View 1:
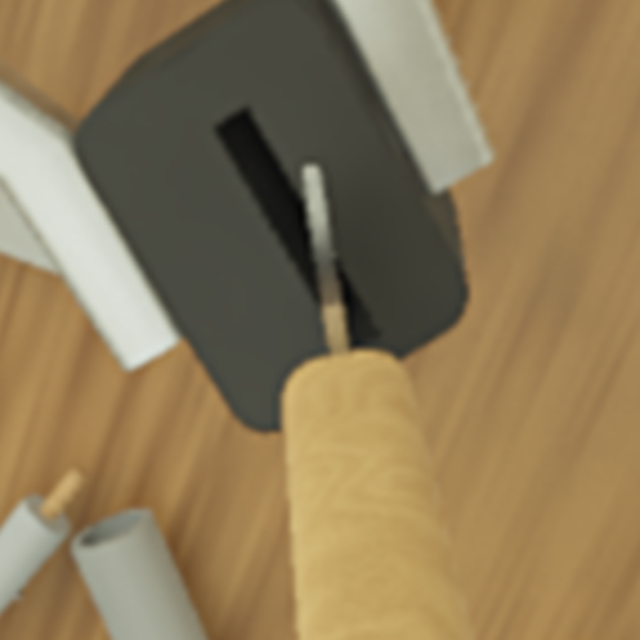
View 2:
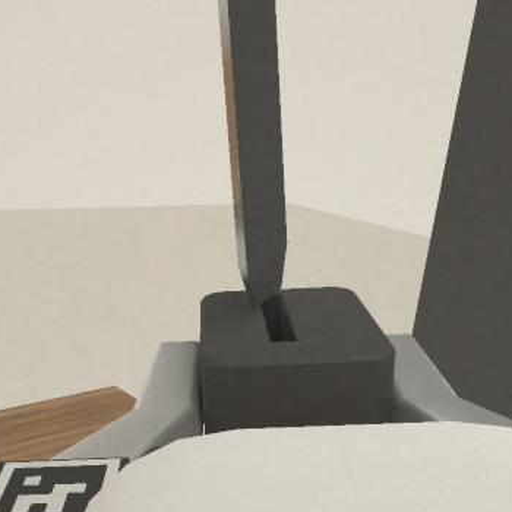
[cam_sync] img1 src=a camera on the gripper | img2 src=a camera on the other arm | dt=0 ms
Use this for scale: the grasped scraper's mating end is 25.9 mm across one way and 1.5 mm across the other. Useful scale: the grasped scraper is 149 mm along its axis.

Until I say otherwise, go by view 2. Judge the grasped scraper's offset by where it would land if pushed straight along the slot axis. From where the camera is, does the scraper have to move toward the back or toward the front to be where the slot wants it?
front

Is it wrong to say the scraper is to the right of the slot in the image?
Yes

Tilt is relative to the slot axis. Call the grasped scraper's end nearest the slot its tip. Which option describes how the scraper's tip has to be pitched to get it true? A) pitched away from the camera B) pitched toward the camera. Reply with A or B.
A

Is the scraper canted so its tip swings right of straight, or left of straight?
Right
